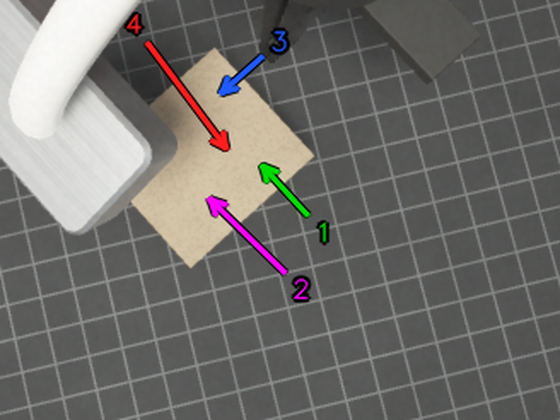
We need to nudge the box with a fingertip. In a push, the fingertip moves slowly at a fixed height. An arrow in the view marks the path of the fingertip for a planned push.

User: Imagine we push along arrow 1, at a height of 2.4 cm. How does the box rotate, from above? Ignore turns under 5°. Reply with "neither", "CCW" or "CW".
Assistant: CCW
